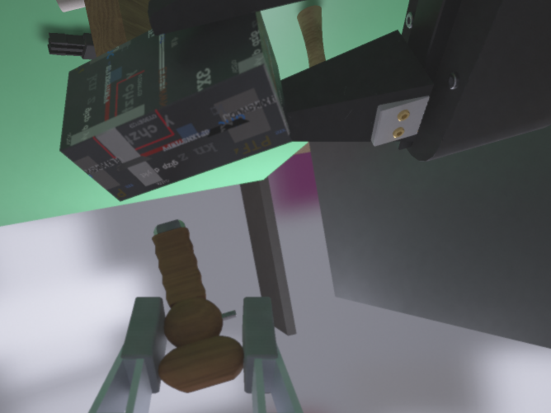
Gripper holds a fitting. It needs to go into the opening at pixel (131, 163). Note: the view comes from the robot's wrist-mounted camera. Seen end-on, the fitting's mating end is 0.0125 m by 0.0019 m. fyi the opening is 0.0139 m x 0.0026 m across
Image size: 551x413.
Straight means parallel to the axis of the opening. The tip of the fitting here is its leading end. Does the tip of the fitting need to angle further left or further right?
Further right
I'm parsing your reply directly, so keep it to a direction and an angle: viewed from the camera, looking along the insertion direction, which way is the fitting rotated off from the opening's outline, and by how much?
clockwise 18°
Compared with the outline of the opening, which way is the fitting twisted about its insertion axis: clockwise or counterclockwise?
It's twisted clockwise.
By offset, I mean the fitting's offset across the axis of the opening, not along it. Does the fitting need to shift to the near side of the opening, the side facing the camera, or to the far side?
near
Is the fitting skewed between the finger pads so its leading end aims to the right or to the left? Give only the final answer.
Left
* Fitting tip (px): (167, 223)
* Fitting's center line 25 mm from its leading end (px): (182, 281)
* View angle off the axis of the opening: 49 degrees
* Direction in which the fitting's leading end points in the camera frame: [-0.27, -0.89, 0.36]
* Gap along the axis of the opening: 6.2 mm
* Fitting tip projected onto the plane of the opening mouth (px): (167, 209)
